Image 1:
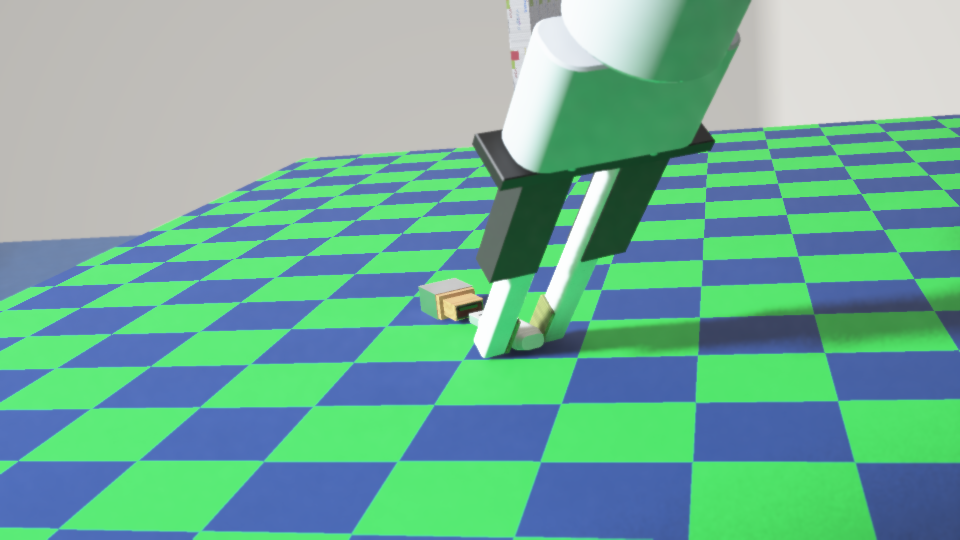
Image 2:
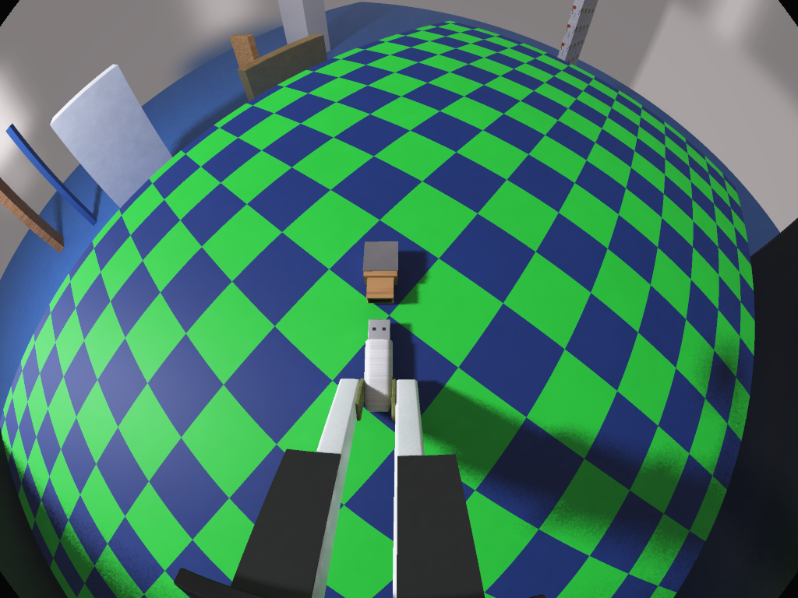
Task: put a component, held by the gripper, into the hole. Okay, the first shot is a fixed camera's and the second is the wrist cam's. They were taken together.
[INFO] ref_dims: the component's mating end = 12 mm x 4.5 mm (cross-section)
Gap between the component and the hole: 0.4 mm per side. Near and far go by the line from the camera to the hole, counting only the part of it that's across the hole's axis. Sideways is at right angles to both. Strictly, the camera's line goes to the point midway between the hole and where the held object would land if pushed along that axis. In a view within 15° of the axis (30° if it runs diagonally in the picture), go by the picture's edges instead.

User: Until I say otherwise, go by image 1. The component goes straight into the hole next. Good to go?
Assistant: Yes. It's lined up and straight, so slide it straight in.
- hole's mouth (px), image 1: (469, 309)
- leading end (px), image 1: (480, 315)
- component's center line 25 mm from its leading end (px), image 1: (505, 327)
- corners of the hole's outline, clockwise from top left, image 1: (457, 307), (480, 301), (481, 312), (458, 317)
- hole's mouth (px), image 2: (380, 300)
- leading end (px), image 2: (379, 320)
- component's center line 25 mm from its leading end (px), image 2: (378, 364)
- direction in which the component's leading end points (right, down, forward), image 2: [0.00, -0.92, 0.40]
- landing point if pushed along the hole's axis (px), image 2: (380, 300)
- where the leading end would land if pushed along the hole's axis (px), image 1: (469, 309)
